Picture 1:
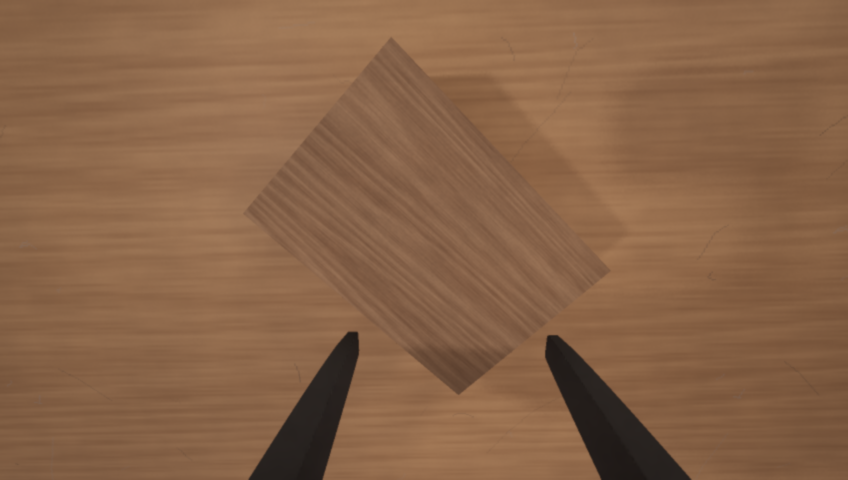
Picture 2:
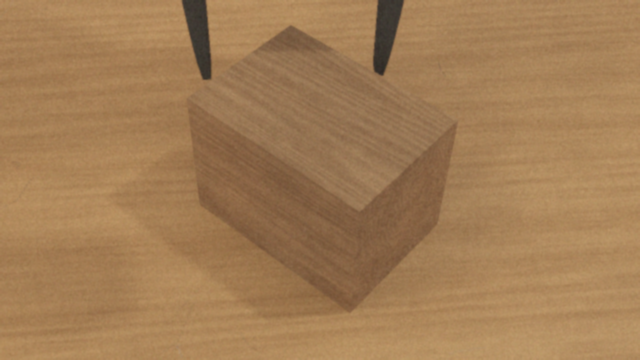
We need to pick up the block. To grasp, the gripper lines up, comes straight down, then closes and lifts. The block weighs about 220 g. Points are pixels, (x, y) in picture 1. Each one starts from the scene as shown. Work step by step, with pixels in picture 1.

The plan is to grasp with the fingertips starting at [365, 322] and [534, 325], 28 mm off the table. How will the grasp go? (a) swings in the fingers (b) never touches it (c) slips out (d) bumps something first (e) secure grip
Way in: clear.
The fingers overlap it by 38 mm from their tips.
They meet a corner or a slope.
That's too steep for friction to hold.
Answer: c

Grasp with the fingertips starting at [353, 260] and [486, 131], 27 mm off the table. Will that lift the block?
Way in: clear.
The fingers overlap it by 40 mm from their tips.
Width at the pads: 62 mm
Once gripped, the pads press on it head-on.
Weight: about 220 g
Center of mass: [429, 217], 8 mm horizontally from the middle of where it's gripped
The pads can hold that.
Answer: Yes

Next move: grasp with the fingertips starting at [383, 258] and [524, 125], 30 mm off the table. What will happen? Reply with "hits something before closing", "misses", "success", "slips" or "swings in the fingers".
Way in: a finger hits the block at [377, 306].
Answer: hits something before closing
